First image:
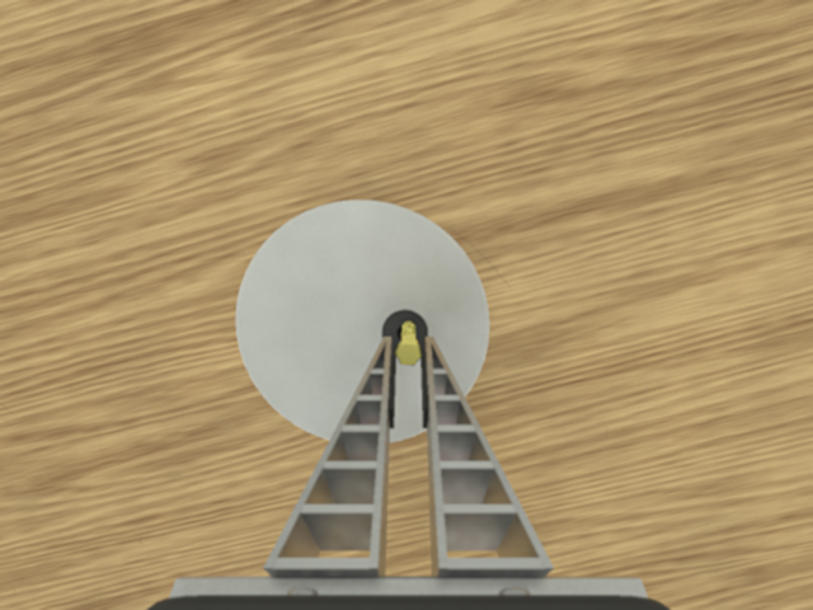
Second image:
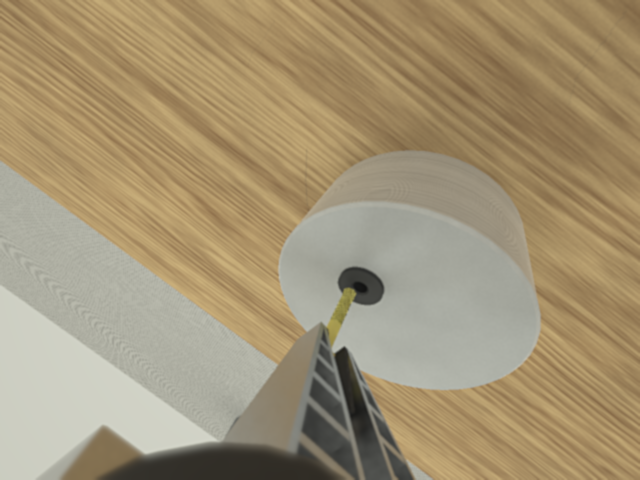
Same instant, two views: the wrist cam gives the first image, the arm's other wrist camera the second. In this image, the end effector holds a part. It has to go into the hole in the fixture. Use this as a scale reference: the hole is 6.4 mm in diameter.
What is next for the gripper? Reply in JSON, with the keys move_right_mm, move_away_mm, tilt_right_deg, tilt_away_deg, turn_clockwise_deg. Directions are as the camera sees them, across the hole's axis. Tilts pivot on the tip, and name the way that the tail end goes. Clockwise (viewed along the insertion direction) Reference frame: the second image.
{"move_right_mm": 3.0, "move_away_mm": -2.0, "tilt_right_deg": 0, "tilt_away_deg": 0, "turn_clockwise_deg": 0}
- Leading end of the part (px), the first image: (408, 327)
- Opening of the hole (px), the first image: (405, 333)
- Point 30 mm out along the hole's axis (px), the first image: (404, 359)
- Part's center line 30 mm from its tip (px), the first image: (408, 352)
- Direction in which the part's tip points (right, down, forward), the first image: [0.00, -0.20, 0.98]
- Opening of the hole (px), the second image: (359, 288)
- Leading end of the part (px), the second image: (349, 292)
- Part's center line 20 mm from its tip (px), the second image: (332, 330)
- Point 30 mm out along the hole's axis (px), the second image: (333, 349)
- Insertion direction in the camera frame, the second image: [0.39, -0.56, 0.73]
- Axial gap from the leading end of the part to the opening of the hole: 2 mm
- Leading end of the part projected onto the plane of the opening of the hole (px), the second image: (351, 288)
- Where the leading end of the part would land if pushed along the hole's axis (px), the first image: (408, 325)
